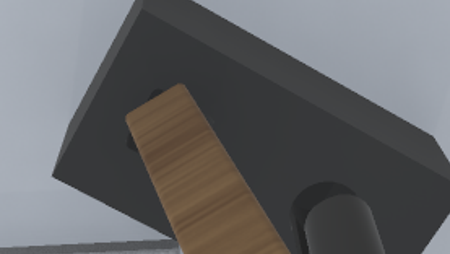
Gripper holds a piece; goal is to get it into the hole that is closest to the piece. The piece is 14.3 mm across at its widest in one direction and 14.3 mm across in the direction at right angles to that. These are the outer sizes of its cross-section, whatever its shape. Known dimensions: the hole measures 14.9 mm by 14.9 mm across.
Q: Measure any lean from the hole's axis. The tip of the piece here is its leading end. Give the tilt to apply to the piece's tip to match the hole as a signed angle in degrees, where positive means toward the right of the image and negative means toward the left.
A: +10.9°
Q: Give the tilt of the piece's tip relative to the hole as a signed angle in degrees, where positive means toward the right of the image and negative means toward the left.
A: -10.9°
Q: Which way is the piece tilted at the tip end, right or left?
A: Left
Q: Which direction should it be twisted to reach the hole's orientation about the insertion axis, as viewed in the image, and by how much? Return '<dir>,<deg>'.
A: counterclockwise,32.2
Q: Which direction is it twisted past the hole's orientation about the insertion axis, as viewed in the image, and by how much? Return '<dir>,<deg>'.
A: clockwise,32.2
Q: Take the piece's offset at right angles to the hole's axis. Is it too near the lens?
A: Yes
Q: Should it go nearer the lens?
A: No
